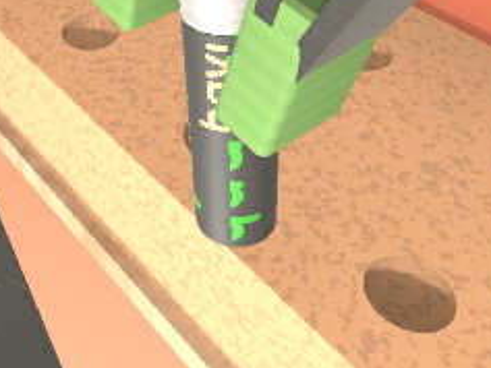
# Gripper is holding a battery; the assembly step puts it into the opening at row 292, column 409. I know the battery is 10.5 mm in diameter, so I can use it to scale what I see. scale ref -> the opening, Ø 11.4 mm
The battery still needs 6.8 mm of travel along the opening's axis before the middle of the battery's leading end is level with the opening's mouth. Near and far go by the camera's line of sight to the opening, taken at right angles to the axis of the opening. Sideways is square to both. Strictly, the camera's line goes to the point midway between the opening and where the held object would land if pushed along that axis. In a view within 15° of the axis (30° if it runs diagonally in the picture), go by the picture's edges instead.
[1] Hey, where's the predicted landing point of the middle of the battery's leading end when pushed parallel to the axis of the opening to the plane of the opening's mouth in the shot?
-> (229, 247)

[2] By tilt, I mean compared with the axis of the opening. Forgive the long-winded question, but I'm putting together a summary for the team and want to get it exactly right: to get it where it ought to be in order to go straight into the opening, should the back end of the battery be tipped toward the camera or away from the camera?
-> Toward

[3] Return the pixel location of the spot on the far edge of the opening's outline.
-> (417, 259)

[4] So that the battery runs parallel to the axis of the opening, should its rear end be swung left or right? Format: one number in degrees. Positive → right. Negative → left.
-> 9

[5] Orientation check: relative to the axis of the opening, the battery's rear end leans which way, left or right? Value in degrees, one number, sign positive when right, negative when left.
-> -9

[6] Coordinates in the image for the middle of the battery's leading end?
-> (235, 218)

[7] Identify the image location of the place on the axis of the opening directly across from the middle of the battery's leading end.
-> (425, 264)

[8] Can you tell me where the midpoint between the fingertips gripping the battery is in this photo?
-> (206, 52)

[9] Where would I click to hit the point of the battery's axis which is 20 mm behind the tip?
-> (233, 101)

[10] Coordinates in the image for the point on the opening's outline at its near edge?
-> (400, 327)

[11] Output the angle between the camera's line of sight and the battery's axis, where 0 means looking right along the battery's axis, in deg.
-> 42°
